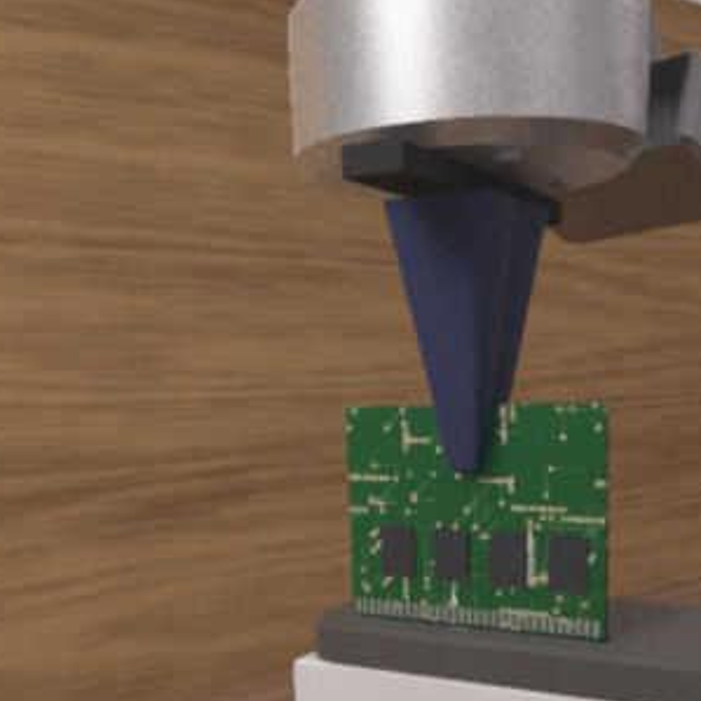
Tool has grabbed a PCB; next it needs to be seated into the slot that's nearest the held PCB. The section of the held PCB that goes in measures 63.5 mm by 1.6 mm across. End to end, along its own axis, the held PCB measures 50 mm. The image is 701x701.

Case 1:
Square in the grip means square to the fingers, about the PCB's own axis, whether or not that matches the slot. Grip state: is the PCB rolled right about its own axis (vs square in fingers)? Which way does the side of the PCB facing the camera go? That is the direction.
no
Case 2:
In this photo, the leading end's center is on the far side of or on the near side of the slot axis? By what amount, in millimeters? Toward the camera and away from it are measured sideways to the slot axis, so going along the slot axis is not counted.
Hard to tell from this view: probably between 5 mm to the near side and 5 mm to the far side. A closer look or another angle would help.
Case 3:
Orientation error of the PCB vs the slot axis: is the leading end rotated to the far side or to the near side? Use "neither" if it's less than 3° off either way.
neither
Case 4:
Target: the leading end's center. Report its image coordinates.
(472, 625)
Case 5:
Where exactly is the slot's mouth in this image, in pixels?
(471, 625)
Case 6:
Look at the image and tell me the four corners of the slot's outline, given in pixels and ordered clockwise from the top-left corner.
(352, 614), (357, 612), (606, 638), (603, 641)
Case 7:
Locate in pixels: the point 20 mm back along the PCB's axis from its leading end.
(470, 538)
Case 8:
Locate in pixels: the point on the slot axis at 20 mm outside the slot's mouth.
(470, 538)
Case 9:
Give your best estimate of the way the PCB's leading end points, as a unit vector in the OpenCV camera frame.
[0.03, 0.98, 0.19]
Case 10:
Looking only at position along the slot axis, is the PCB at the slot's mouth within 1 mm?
yes
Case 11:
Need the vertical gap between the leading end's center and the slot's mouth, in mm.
0
